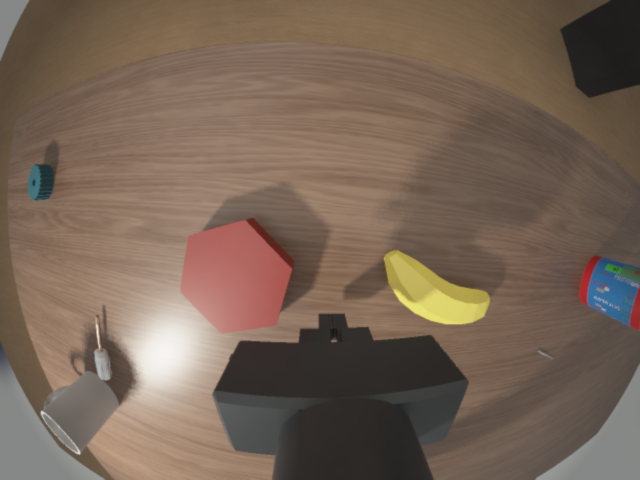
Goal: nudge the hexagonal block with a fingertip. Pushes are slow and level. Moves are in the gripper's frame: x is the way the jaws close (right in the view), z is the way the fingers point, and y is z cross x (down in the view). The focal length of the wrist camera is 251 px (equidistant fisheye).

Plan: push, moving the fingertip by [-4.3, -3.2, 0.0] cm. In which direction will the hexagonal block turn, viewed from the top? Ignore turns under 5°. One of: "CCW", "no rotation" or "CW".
CCW
